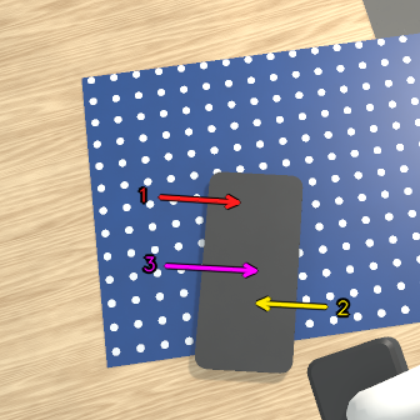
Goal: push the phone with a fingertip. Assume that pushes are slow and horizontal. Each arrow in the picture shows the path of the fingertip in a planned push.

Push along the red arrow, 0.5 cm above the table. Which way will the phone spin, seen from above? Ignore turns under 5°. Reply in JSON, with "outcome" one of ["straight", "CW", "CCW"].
{"outcome": "CW"}

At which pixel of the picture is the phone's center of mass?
(250, 270)

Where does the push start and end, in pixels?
From (160, 197) to (237, 202)
